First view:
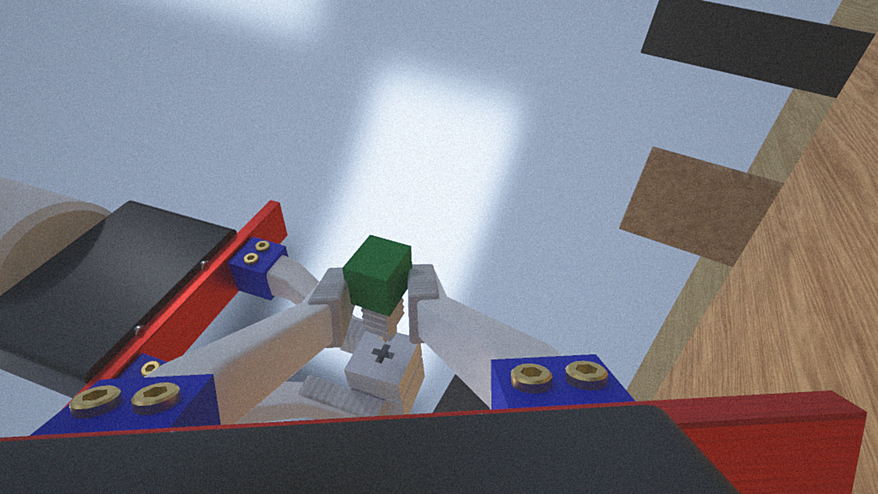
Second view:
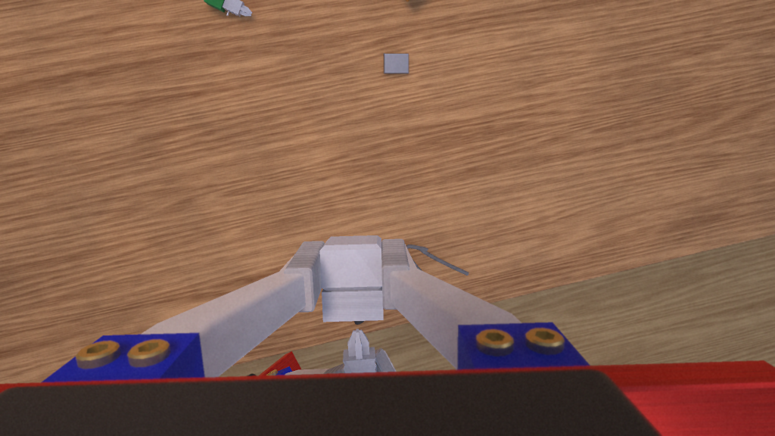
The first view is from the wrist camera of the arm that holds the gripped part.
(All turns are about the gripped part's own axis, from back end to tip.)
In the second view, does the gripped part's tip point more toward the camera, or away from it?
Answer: toward
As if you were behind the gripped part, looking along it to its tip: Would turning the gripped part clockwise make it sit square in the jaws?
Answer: no
